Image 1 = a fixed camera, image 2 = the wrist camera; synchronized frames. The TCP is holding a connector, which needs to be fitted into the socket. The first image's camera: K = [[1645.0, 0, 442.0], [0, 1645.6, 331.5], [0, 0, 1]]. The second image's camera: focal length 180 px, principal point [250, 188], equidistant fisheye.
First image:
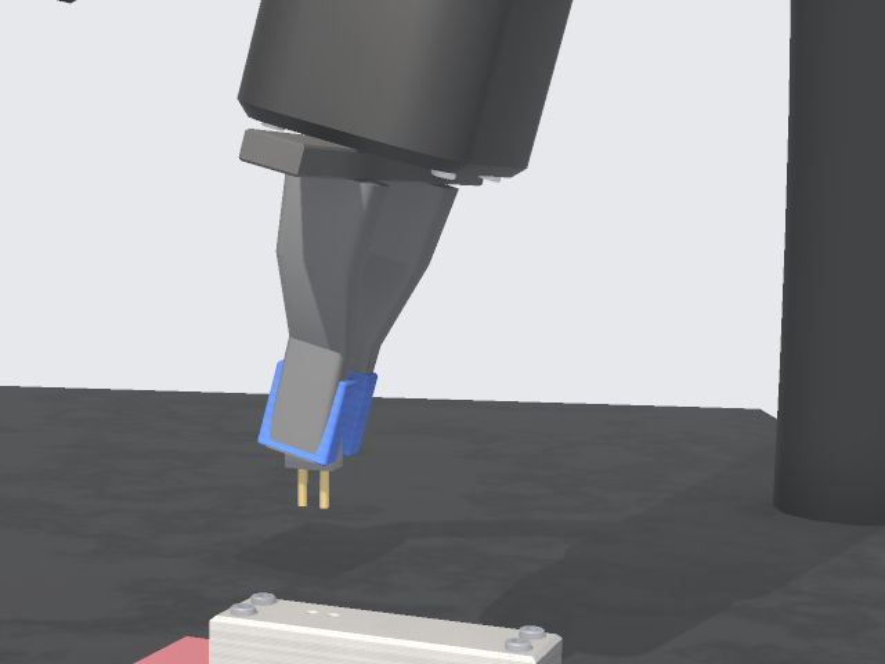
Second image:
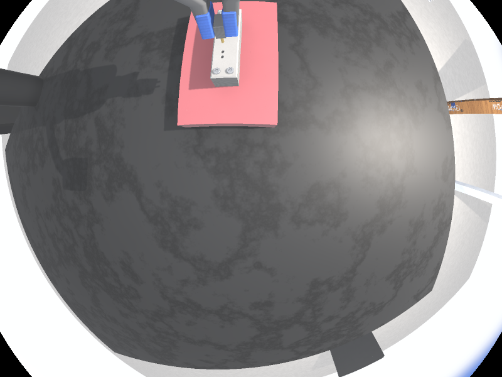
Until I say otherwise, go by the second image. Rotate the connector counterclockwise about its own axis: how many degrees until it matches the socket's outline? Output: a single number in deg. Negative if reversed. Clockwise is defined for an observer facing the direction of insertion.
-2
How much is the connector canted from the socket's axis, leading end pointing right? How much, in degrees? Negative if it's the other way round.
-2
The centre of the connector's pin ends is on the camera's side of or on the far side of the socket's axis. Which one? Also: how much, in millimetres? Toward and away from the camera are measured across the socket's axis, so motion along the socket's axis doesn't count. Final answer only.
Camera's side, 2 mm
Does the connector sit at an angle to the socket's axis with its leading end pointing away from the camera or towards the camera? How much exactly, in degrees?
Away, 1°
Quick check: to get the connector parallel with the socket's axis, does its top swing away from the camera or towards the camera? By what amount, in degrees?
Away, 1°
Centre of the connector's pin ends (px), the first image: [313, 506]
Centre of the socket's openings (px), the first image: [322, 613]
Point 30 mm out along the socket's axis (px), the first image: [326, 480]
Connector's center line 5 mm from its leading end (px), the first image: [313, 484]
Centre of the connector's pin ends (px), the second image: [222, 38]
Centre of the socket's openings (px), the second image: [222, 54]
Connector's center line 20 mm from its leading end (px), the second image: [219, 21]
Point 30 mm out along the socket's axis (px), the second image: [215, 33]
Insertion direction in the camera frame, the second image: [0.00, -0.23, 0.97]
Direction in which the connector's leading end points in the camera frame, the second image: [-0.03, -0.24, 0.97]
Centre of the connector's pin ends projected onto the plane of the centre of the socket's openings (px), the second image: [227, 55]
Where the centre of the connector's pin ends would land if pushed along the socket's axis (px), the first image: [310, 617]
